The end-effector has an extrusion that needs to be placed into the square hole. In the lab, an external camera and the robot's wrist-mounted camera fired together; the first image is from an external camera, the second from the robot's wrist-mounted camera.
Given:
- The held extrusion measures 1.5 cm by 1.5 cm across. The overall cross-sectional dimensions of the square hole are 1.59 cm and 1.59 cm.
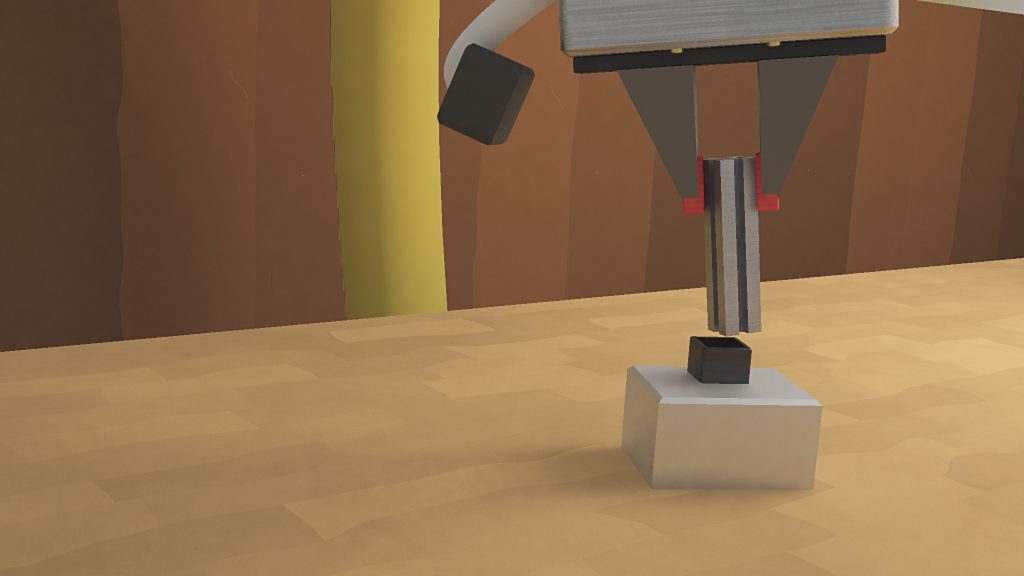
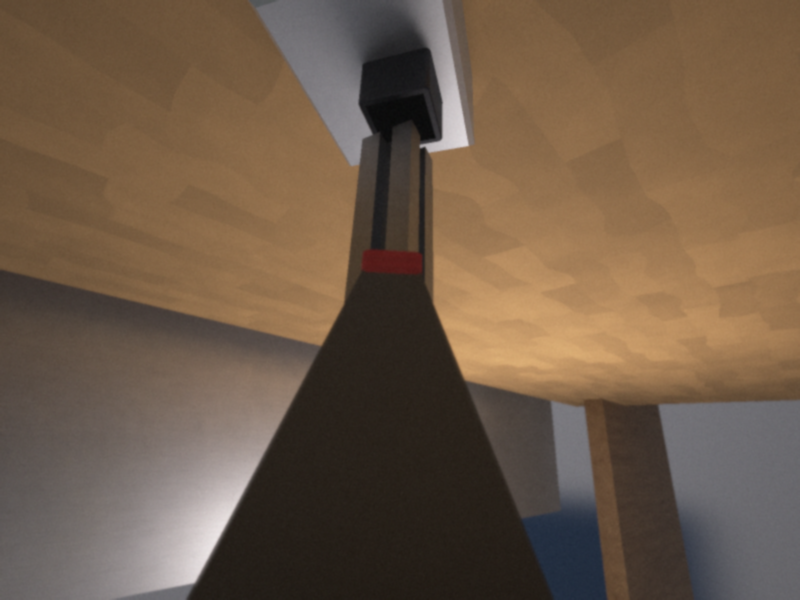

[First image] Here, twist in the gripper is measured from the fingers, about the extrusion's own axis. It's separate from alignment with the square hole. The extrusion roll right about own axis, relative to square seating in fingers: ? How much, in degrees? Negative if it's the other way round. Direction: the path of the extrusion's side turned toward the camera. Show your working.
Across its leading end, its midline runs from [716, 333] to [751, 328]
Square in the fingers, that would run from [714, 331] to [754, 330]
So it's rolled about 28° right
=> 28
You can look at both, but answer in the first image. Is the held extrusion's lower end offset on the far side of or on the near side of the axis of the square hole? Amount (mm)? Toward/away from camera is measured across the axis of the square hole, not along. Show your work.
The first image: leading end at [734, 330], square hole at [720, 342]
The second image: leading end at [398, 149], square hole at [402, 122]
Let g be the gap along the axis, d the offset away from the first image's camera, and s the offset to the right in the first image
s ≈ 4.8 mm
In the first image it looks 4.9 mm out along the axis: 0.98 g + 0.22 d = 4.9
In the second image it looks -0.7 mm across the axis (right is positive): 1.0 d - 0.02 s = -0.7
Solving: g = 5.1 mm, d = -0.6 mm
=> 0.6 mm to the near side
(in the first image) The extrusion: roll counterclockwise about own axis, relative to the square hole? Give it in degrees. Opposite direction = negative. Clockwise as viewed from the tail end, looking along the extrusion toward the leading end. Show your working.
Across its leading end, its midline runs from [716, 333] to [751, 328]
Matched to the square hole, that would run from [715, 332] to [753, 329]
So it's rolled about 9° counterclockwise
=> 9
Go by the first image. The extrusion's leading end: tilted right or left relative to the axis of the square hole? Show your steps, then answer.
Leading end at [734, 330]
50 mm back along its center line: [730, 201]
If it were straight, that would be at [746, 201]
The difference has a component of 16.5 px left
At about 2.69 px/mm, that's 16.5 / 2.69 = 6.1 mm
Its tail end leans asin(6.1 / 50) = 7° that way, so its leading end points right
=> right
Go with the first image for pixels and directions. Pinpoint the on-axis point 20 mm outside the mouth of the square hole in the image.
[725, 291]
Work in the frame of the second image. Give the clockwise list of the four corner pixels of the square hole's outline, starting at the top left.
[365, 106], [423, 93], [436, 138], [384, 147]
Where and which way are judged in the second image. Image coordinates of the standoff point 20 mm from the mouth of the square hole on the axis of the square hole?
[399, 182]
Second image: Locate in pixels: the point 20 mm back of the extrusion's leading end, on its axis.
[395, 204]
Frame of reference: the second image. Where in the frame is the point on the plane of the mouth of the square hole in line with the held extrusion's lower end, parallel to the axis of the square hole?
[399, 135]
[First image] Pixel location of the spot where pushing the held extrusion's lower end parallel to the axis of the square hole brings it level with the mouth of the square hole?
[733, 343]
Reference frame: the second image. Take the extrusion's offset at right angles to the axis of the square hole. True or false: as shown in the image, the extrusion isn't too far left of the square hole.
False
